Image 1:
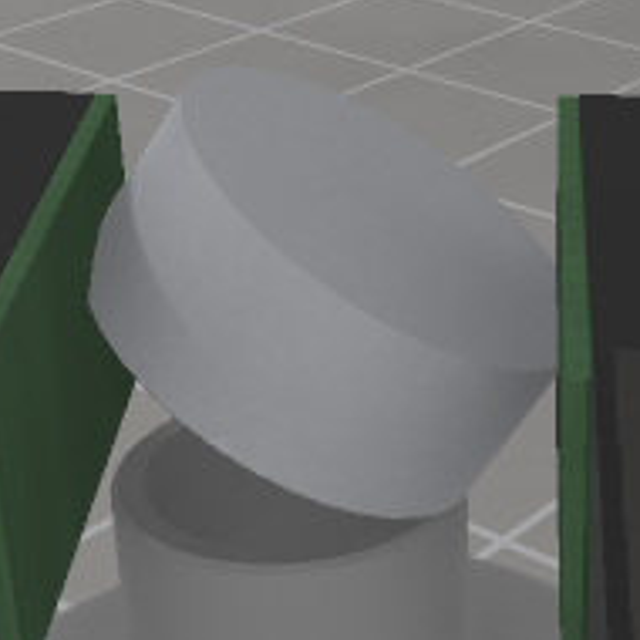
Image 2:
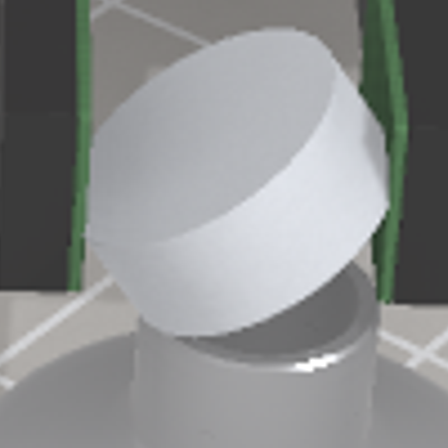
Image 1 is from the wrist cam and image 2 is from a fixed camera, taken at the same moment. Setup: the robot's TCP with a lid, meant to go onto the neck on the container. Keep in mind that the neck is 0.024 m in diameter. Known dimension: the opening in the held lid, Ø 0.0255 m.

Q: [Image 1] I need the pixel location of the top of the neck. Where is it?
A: [290, 468]
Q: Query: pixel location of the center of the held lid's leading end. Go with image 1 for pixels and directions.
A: [286, 359]
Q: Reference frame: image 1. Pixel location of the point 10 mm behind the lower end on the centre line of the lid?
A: [366, 245]
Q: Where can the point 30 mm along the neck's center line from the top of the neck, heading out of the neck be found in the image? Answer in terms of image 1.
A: [265, 46]
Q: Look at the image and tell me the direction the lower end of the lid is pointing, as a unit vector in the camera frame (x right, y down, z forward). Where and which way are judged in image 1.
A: [-0.57, 0.75, 0.33]
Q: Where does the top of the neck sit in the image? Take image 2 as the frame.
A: [260, 295]
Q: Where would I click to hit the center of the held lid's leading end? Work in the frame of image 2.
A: [265, 228]
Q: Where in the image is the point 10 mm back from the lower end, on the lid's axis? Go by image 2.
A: [214, 156]
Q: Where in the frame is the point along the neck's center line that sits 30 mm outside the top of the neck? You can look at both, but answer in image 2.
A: [283, 41]
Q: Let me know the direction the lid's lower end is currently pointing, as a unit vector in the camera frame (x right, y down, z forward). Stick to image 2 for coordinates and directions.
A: [0.53, 0.70, 0.48]
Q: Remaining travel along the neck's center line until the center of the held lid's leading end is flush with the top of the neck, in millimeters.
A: 8.3 mm
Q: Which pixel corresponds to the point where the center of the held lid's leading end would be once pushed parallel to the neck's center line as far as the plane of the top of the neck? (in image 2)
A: [259, 296]
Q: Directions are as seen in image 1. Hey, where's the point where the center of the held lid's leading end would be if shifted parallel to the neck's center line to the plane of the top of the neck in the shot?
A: [292, 467]
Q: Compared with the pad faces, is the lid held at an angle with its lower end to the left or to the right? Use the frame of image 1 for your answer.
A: Left
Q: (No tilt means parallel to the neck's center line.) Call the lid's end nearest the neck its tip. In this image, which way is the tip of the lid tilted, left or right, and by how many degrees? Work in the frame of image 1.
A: Left, 33 degrees
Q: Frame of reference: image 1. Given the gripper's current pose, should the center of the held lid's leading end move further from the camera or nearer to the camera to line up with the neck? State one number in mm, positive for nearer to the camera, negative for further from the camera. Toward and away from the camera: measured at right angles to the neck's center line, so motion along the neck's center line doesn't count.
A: 0.2
